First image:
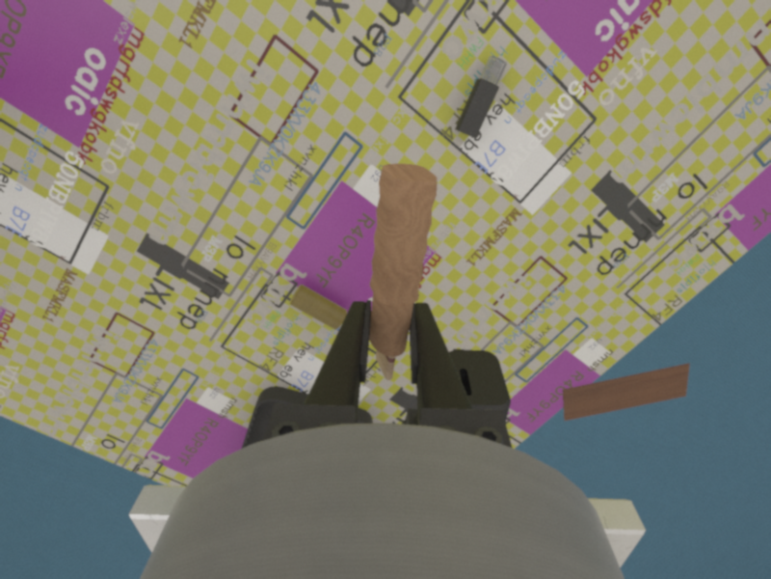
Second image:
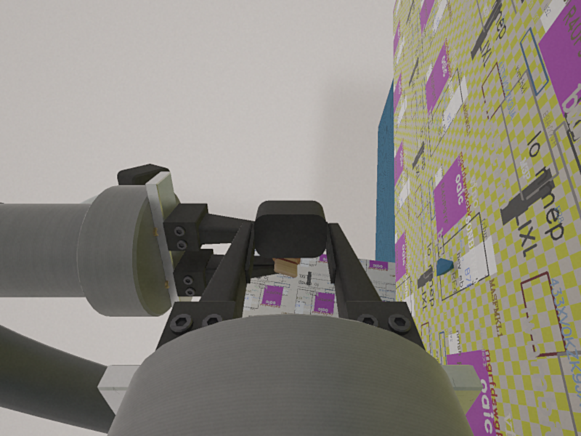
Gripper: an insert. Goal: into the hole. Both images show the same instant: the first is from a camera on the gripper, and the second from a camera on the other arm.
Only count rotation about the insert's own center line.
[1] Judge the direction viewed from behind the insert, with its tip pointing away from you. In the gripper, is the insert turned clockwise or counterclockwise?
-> Counterclockwise
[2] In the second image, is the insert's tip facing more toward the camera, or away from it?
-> Toward
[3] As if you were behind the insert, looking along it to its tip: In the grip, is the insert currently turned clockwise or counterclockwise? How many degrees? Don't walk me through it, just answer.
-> 21 degrees counterclockwise
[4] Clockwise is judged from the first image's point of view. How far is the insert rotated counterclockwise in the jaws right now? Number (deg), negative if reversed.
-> 21
